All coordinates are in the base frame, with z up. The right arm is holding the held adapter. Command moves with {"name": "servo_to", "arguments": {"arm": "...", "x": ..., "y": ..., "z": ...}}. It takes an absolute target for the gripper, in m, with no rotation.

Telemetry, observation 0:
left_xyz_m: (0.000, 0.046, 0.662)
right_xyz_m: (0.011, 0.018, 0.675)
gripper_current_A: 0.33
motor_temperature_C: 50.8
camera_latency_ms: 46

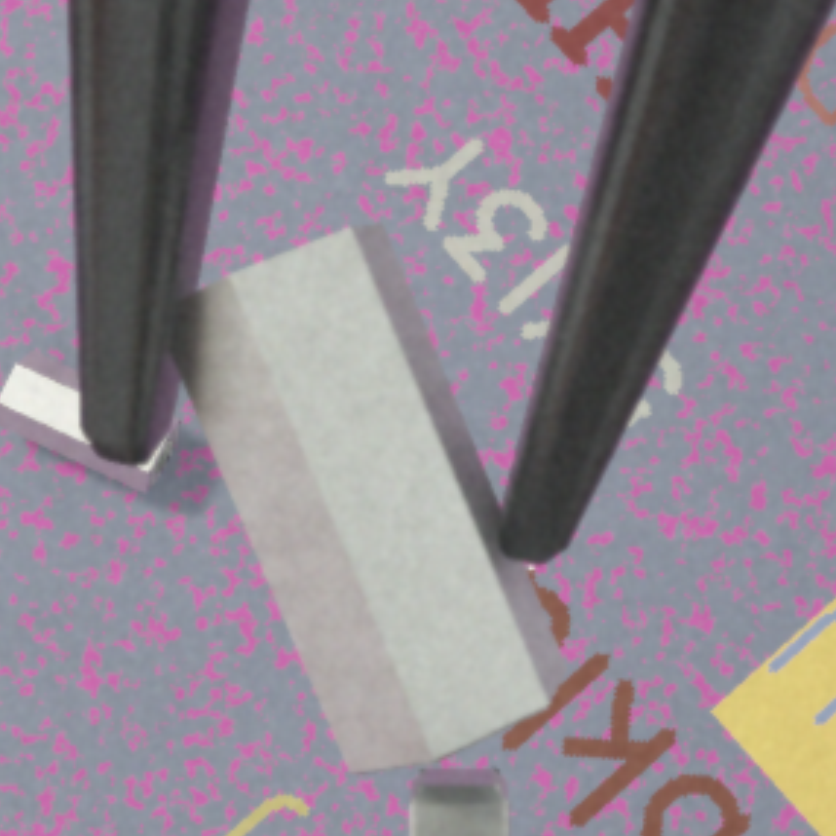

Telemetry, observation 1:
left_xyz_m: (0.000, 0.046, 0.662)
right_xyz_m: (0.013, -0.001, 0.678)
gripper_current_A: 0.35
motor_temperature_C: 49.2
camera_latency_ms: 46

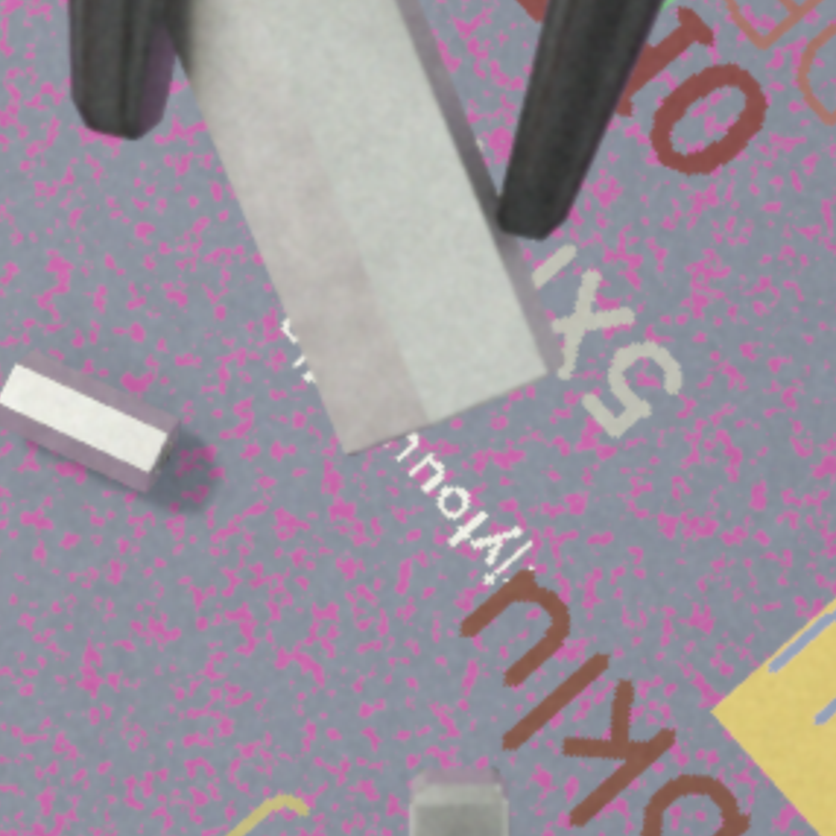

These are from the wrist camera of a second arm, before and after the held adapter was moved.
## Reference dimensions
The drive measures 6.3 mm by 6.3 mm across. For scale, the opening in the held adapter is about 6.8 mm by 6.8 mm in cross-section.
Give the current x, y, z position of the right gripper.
(0.013, -0.001, 0.678)
